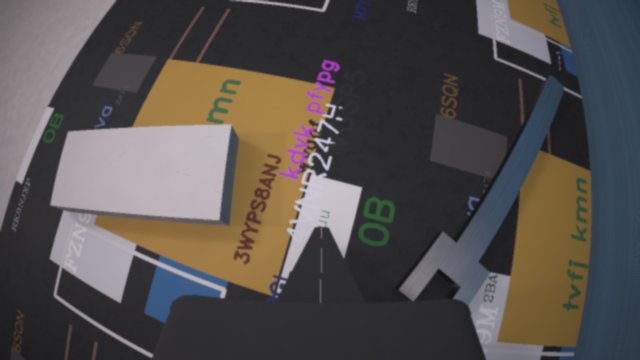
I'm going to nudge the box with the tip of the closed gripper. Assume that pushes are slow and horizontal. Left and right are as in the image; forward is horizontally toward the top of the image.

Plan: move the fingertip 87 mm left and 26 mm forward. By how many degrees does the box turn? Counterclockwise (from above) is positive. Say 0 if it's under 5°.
0
